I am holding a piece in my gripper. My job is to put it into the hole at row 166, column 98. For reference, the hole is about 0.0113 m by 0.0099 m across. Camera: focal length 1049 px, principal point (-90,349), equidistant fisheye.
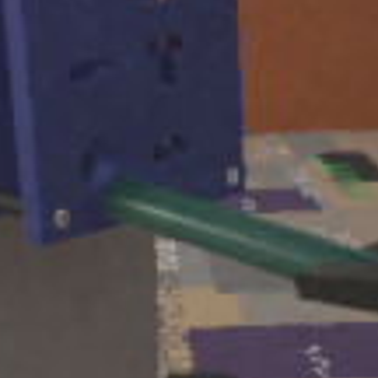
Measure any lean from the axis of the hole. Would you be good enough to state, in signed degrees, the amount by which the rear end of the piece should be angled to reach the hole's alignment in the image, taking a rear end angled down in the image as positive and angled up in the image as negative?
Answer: -2°
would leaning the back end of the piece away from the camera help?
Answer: no
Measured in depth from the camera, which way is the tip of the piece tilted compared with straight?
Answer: Toward the camera
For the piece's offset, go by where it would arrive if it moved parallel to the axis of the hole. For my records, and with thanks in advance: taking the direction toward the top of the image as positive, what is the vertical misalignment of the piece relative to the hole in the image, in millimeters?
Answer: -6.4 mm
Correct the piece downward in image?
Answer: No
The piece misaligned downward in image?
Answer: Yes
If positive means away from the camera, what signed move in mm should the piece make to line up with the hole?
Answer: -5.2 mm
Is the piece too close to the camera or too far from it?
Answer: Too far
